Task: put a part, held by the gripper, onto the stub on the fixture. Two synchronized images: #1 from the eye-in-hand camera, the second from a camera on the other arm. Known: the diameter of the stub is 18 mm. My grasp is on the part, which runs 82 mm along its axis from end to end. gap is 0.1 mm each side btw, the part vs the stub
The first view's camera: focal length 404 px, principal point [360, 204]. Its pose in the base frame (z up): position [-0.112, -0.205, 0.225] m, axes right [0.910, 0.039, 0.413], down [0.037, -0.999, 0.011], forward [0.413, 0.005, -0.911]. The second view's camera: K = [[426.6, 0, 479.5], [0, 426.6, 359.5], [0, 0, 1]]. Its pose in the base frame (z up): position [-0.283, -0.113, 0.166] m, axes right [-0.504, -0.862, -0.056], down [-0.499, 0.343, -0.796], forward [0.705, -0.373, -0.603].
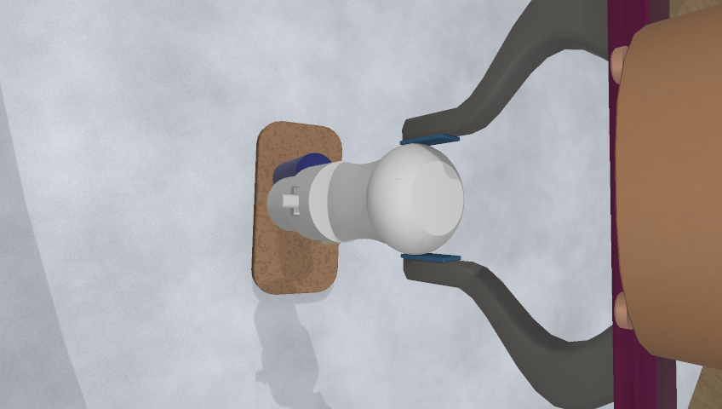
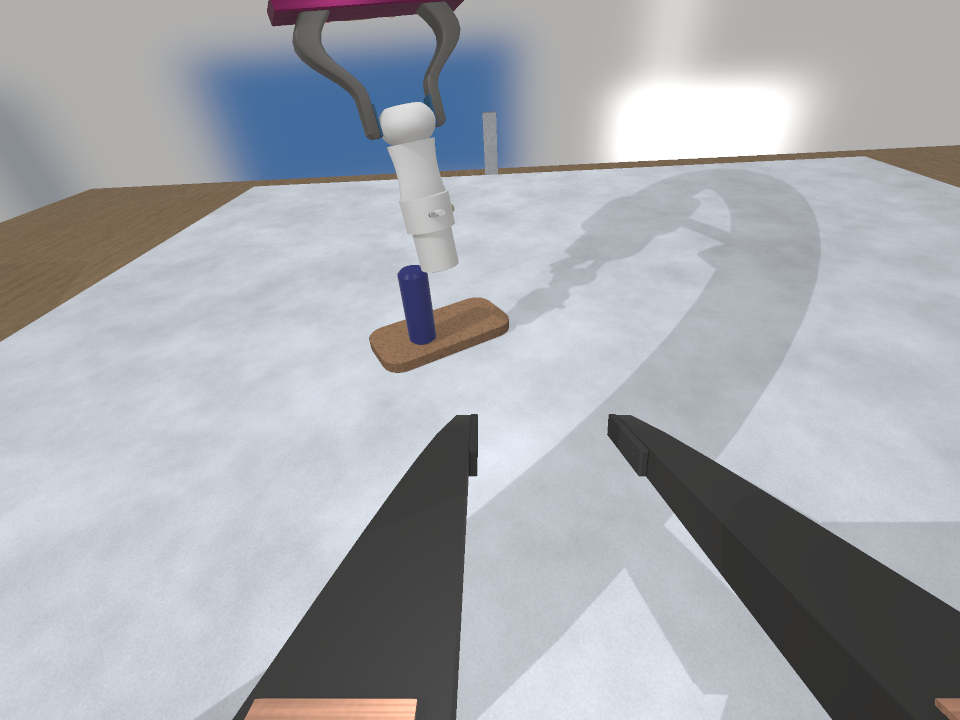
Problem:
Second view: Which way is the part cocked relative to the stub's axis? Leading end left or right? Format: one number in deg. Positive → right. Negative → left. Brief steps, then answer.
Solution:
Leading end at [440, 266]
50 mm back along its center line: [418, 174]
If it were straight, that would be at [429, 175]
The difference has a component of 10.0 px left
At about 1.92 px/mm, that's 10.0 / 1.92 = 5.2 mm
Its back end leans asin(5.2 / 50) = 6° that way, so its leading end points right
=> 6

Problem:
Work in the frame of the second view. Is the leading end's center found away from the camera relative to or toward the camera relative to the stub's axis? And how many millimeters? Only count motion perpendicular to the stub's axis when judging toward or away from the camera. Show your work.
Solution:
The second view: leading end at [440, 266], stub at [411, 269]
The first view: leading end at [292, 204], stub at [317, 173]
Let g be the gap along the axis, d the offset away from the second view's camera, and s the offset to the right in the second view
s ≈ 16.8 mm
In the second view it looks -0.2 mm out along the axis: 0.91 g + 0.41 d - 0.01 s = -0.2
In the first view it looks -12.6 mm out along the axis: 0.32 g + 0.78 d - 0.55 s = -12.6
Solving: g = 2.3 mm, d = -5.3 mm
=> toward, 5.3 mm

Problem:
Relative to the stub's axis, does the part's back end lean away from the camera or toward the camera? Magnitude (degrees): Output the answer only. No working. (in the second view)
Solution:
away, 10°

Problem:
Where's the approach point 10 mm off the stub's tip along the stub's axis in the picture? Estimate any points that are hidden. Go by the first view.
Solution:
[324, 171]

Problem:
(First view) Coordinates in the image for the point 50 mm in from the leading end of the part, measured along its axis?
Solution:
[363, 201]

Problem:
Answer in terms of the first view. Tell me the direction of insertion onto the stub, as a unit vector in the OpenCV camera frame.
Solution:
[-0.41, -0.01, 0.91]

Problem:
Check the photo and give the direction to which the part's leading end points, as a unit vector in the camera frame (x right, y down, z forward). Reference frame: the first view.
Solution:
[-0.59, 0.02, 0.81]

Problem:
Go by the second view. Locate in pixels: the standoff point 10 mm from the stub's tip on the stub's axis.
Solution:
[409, 253]

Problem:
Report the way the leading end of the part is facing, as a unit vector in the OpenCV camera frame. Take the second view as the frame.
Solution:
[0.18, 0.87, 0.46]

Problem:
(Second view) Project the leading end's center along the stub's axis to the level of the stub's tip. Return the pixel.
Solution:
[440, 270]

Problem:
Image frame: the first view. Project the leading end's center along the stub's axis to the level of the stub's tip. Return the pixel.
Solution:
[290, 203]

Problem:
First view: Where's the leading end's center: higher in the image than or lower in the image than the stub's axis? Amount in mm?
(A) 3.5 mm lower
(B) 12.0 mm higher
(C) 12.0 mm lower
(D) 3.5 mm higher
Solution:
C

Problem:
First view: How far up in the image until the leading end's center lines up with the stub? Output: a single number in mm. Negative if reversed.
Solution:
12.0
